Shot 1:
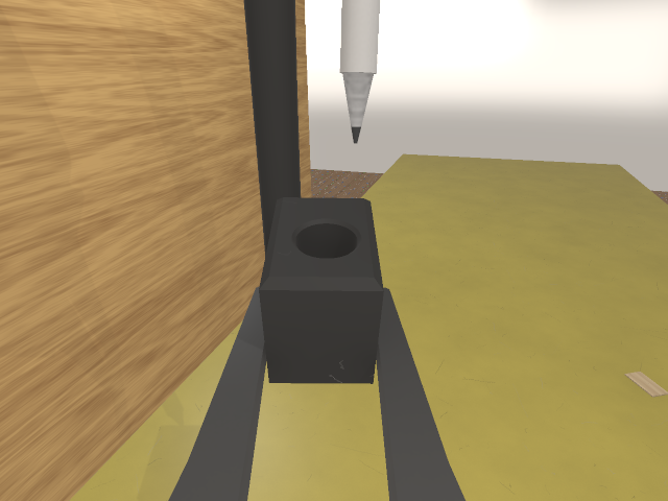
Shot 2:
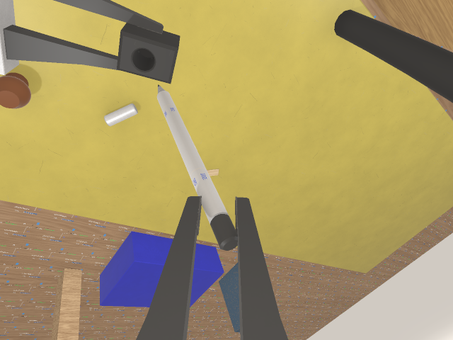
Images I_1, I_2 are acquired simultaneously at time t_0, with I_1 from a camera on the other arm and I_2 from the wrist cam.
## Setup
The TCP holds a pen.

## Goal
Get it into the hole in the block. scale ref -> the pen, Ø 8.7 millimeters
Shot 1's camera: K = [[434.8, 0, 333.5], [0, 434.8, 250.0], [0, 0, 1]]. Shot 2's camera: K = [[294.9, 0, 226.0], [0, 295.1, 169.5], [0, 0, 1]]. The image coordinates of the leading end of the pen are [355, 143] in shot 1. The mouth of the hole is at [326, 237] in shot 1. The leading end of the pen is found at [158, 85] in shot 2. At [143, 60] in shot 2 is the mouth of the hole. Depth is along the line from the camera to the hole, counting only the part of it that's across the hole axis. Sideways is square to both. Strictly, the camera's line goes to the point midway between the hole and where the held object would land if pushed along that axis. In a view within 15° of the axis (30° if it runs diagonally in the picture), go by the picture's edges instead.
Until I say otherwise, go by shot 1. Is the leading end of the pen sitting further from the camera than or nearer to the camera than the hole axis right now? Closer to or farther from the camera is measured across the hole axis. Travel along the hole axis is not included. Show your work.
Shot 1: leading end at [355, 143], hole at [326, 237]
Shot 2: leading end at [158, 85], hole at [143, 60]
Let g be the gap along the axis, d the offset away from shot 1's camera, and s the offset to the right in shot 1
s ≈ 6.4 mm
In shot 1 it looks 23.4 mm out along the axis: 0.82 g + 0.57 d - 0.02 s = 23.4
In shot 2 it looks 14.6 mm across the axis (right is positive): 0.99 d + 0.17 s = 14.6
Solving: g = 19.2 mm, d = 13.6 mm
=> Further

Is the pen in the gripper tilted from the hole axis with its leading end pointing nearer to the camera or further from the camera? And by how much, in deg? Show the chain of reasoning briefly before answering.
If it were straight, the pen would be seen about 68° from end-on
It's seen about 85° from end-on
Its back end leans 85 - 68 = 17° further from the camera, so its leading end points nearer to the camera
=> 17 deg nearer

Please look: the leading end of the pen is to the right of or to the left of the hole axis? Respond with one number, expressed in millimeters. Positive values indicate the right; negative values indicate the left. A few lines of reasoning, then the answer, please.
Leading end at [355, 143], hole at [326, 237]
Gap along the axis ≈ 19.1 mm
Pushed straight in, it lands at [352, 209]
Its miss has a component of 24.6 px to the right
Scale that way ≈ 3.82 px/mm
Offset = 24.6 / 3.82 = 6.4 mm
=> 6.4

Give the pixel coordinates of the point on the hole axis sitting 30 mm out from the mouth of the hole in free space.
[327, 118]

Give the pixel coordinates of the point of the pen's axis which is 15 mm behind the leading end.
[358, 78]

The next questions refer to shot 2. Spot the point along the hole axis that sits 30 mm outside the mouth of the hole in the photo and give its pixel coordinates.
[137, 76]

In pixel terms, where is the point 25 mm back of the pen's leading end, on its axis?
[166, 103]

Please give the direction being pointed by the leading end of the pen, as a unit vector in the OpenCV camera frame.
[-0.36, -0.66, 0.66]

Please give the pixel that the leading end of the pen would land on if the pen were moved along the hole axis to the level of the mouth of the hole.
[160, 74]

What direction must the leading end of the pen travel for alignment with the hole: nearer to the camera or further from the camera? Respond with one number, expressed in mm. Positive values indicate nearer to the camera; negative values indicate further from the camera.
5.3

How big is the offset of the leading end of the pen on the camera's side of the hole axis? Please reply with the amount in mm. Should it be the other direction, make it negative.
-5.3
